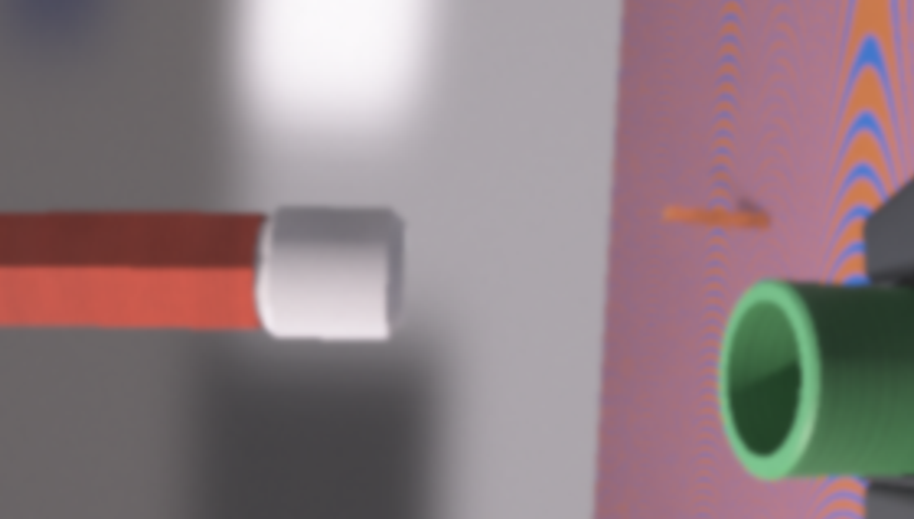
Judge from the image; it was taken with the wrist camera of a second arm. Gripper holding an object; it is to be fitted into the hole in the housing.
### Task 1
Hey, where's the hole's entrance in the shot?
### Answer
[761, 378]
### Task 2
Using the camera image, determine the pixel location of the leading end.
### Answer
[404, 273]
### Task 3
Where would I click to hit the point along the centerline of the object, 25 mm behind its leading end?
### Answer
[47, 268]
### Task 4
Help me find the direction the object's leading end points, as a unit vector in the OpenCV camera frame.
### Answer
[0.99, 0.02, 0.17]
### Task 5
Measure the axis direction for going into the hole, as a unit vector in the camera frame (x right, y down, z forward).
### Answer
[0.94, 0.01, 0.35]
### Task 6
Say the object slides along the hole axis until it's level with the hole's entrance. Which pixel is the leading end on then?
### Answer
[788, 291]
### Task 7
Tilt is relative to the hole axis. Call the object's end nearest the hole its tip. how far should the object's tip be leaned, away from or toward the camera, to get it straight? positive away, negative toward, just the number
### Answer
+11.0°
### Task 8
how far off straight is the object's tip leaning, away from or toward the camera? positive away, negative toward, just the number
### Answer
-11.0°
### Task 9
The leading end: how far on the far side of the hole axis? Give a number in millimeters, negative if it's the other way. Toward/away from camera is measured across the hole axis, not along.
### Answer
-3.8
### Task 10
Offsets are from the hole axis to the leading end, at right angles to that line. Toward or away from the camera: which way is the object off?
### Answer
Toward the camera
